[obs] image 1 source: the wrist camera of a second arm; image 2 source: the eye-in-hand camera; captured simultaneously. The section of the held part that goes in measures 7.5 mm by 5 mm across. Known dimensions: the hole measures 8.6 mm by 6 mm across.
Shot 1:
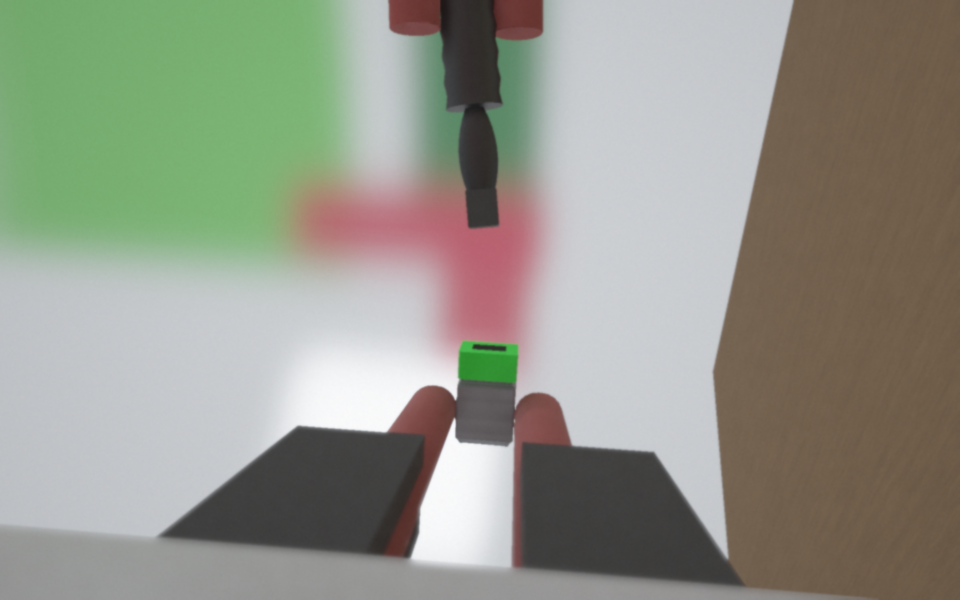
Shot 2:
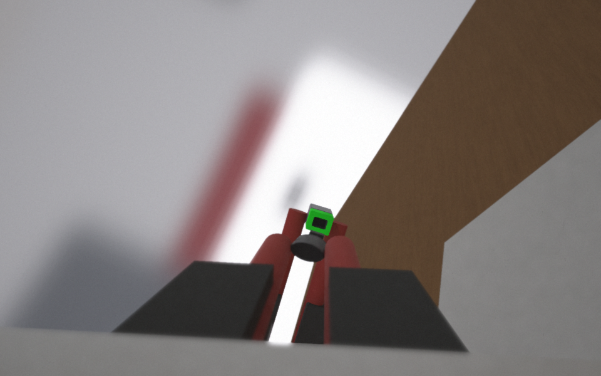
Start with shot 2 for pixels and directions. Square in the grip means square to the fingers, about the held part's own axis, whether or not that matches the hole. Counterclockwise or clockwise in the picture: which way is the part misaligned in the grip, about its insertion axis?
clockwise
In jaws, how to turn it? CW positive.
-15.0°
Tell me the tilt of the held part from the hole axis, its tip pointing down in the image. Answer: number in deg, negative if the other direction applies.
10.0
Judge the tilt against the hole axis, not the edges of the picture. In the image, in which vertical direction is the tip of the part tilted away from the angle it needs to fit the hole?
Down
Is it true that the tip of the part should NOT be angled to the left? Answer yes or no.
no
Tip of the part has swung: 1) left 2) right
2
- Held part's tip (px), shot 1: (484,227)
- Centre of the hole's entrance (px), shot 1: (489,347)
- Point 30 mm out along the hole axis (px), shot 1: (496,227)
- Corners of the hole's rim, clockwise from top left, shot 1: (473,343), (506,346), (506,351), (471,349)
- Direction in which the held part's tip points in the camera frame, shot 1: [0.08, 1.00, 0.02]
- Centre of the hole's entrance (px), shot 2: (319,223)
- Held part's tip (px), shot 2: (316,236)
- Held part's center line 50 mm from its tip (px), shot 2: (308,249)
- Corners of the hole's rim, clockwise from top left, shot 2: (314,216), (328,220), (325,229), (311,225)
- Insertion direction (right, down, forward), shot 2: [0.01, -0.16, 0.99]
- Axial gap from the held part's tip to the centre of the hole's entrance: 29.9 mm
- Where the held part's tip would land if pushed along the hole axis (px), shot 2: (314,222)
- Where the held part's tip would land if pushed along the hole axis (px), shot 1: (477,347)
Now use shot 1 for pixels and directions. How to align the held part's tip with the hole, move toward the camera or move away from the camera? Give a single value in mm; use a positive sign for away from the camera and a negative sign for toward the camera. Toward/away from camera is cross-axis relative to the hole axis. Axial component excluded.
0.3
